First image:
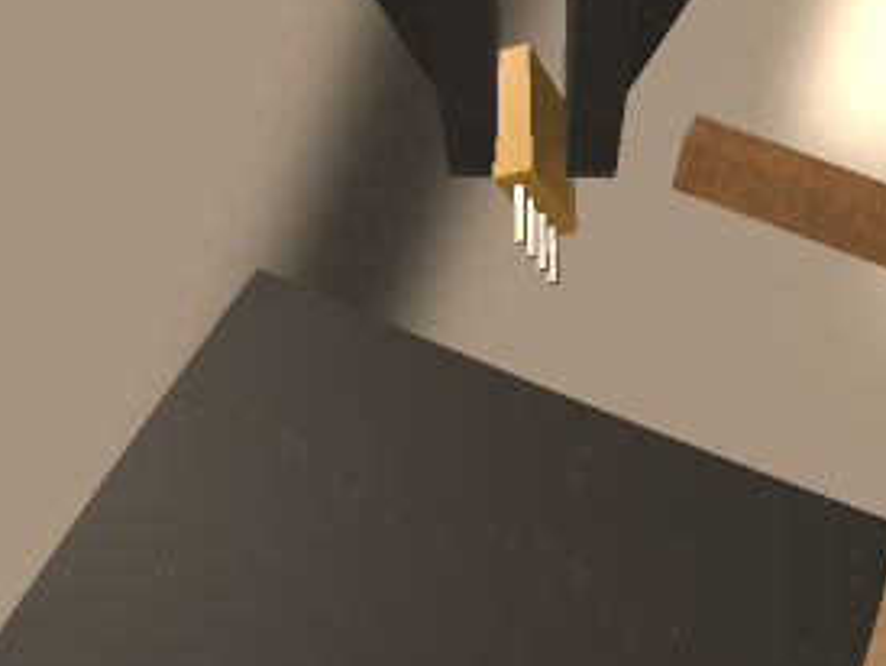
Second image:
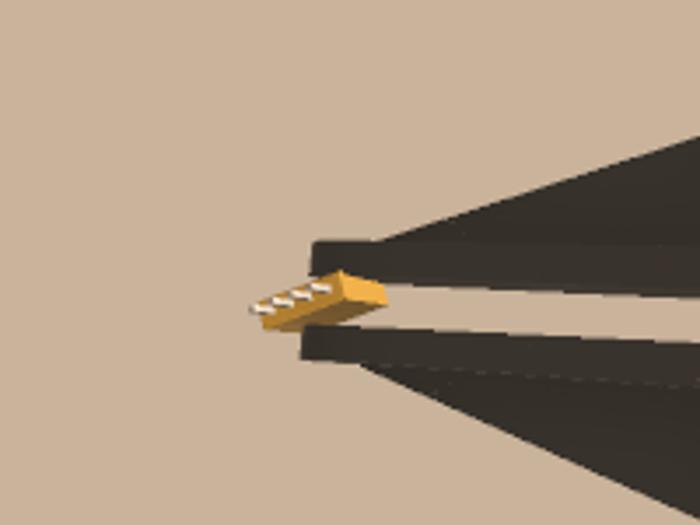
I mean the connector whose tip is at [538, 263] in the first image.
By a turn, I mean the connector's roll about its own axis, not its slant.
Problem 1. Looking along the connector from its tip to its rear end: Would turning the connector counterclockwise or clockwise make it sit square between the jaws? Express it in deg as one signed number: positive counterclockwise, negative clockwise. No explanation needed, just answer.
-22
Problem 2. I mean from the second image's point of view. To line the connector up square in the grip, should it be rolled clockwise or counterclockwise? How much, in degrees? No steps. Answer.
clockwise, 22°
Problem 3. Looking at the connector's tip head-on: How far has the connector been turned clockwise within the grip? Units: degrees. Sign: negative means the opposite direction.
-22
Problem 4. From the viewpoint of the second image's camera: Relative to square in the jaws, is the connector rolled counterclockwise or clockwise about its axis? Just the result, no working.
counterclockwise
